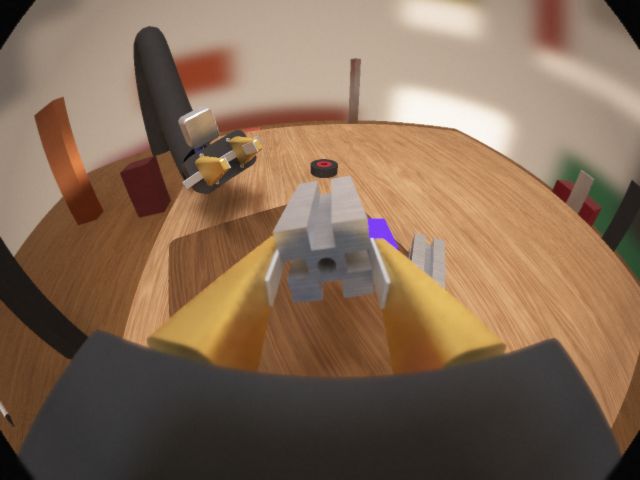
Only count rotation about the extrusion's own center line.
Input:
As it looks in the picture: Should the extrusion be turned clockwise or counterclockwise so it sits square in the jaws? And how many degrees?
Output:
clockwise, 11°
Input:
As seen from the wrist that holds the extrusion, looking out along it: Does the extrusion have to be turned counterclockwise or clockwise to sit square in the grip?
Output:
clockwise
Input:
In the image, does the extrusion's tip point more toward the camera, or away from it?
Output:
away
